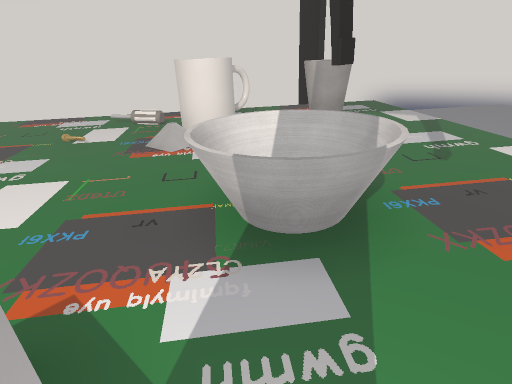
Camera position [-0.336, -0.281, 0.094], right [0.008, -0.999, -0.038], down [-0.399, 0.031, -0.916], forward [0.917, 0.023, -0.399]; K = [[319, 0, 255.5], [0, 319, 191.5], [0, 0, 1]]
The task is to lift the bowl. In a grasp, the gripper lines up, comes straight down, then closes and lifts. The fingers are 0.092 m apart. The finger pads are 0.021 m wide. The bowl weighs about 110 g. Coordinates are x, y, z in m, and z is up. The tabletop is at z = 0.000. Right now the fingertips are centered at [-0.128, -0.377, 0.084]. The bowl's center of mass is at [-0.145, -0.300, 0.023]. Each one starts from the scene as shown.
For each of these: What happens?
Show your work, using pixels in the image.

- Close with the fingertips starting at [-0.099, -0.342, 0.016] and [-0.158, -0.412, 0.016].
Open fingertips: [340, 158] and [481, 185]
Their height above the table: 0.016 m
Way in: a finger hits the bowl at [343, 111].
Answer: A finger hits the bowl on the way in.

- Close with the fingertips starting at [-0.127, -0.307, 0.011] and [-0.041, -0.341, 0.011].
Open fingertips: [299, 180] and [325, 146]
Their height above the table: 0.011 m
Way in: clear.
The fingers overlap it by 0.042 m from their tips.
Width at the pads: 0.025 m
Once gripped, the pads press on it about 20° from head-on.
Weight: about 110 g
Center of mass: [291, 172], 0.050 m horizontally from the middle of where it's gripped
That's more twist than the pads can resist.
Answer: It swings in the fingers, since they grip too far from its center of mass.
